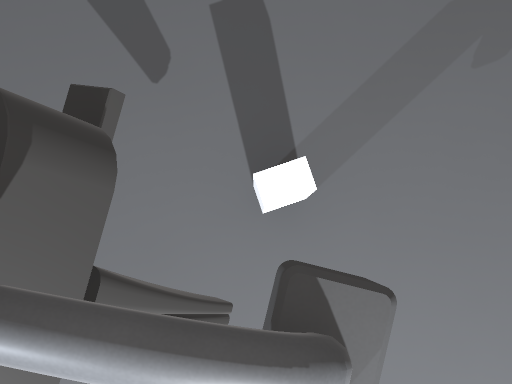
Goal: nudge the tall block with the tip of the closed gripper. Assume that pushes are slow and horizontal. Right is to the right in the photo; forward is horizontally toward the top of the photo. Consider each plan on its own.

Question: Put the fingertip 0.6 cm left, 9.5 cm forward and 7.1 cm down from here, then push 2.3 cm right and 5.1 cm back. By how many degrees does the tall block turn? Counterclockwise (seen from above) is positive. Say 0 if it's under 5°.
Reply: 48

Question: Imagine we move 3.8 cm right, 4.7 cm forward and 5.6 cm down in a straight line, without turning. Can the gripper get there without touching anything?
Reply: No.

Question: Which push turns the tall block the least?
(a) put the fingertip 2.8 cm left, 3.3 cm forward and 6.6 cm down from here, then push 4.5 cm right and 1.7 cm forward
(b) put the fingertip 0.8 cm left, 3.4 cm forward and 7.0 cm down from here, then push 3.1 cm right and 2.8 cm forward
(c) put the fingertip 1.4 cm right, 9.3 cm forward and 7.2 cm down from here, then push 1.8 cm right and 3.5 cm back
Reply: (a)
